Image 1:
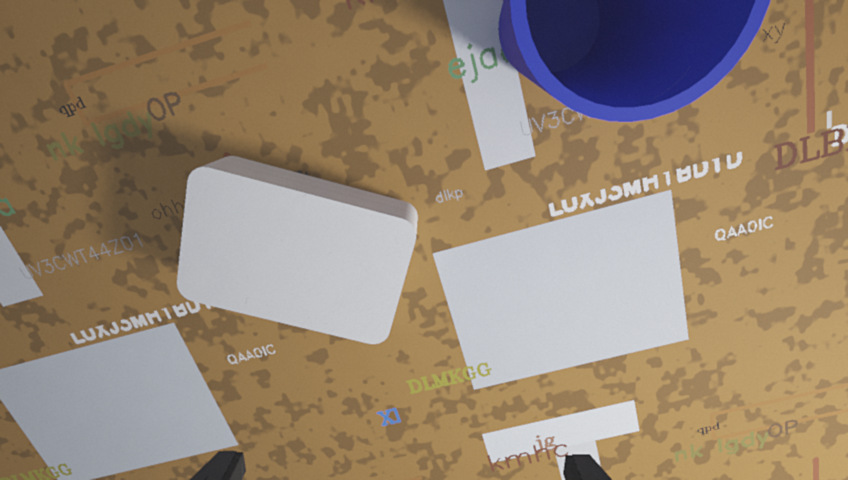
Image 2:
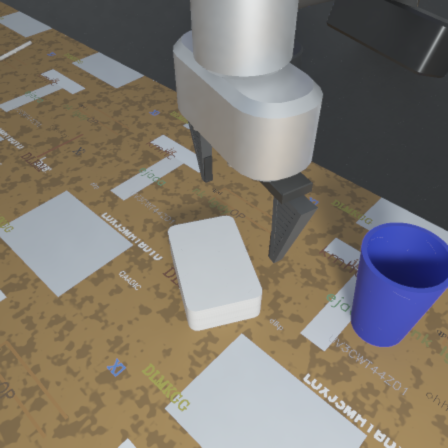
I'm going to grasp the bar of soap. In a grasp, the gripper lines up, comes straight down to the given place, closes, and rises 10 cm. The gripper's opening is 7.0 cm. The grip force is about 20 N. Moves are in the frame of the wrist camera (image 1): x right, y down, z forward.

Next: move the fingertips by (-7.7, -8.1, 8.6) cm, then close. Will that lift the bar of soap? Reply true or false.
false

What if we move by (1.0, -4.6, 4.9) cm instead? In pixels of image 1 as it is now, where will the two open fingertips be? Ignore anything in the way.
(333, 249) and (548, 250)

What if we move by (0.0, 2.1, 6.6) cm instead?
(315, 432) and (508, 433)

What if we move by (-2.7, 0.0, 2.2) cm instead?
(178, 421) and (439, 423)

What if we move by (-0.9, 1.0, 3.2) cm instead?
(258, 440) and (499, 442)

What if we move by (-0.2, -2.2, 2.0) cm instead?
(266, 341) and (532, 343)

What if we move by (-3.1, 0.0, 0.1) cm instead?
(108, 458) and (423, 461)
